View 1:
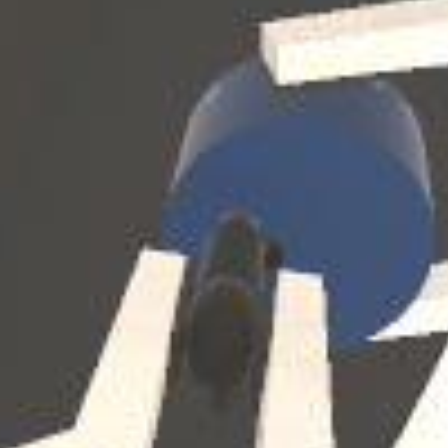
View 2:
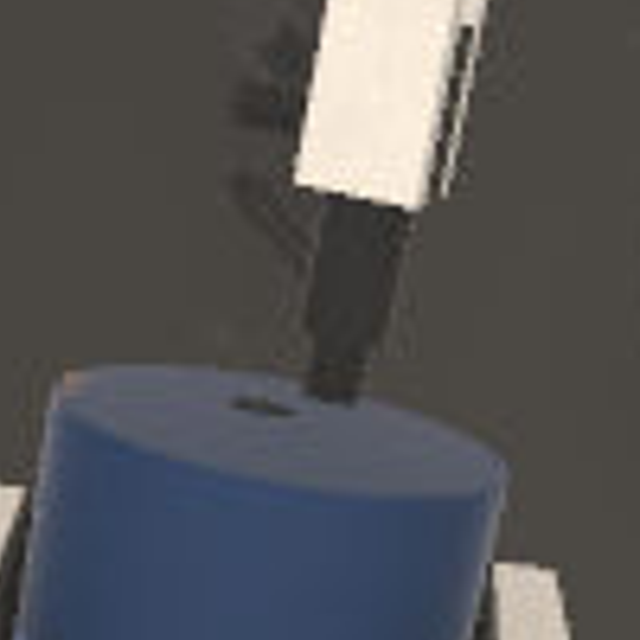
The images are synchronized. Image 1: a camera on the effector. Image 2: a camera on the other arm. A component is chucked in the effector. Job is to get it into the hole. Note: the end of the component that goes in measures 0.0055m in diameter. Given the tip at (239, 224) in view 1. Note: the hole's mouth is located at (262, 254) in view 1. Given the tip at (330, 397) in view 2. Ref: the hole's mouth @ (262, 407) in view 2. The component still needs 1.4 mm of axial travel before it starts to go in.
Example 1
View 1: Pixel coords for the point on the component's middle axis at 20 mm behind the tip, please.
(227, 299)
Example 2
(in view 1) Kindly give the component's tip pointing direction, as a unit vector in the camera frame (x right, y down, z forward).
[0.06, -0.49, 0.87]
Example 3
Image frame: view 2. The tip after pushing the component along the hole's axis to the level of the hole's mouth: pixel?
(327, 412)
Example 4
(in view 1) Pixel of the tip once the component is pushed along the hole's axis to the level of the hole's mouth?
(239, 219)
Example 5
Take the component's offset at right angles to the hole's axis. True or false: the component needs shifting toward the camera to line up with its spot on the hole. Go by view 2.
True
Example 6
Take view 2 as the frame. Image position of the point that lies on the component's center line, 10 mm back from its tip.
(351, 292)
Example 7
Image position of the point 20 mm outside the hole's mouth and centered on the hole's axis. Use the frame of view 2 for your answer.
(303, 191)
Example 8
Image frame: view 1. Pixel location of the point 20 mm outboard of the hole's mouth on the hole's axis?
(253, 331)
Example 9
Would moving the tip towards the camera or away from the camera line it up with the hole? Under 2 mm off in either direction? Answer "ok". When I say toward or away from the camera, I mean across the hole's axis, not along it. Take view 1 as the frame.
away
